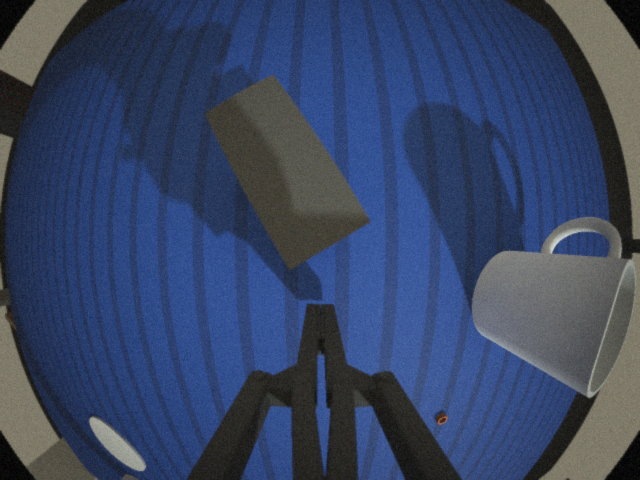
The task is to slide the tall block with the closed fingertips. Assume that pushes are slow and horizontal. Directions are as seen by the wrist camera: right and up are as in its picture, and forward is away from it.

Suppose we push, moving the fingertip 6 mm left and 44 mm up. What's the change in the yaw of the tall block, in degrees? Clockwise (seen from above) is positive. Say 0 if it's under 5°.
0

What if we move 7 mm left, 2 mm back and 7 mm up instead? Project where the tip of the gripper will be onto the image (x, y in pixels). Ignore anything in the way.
(307, 301)
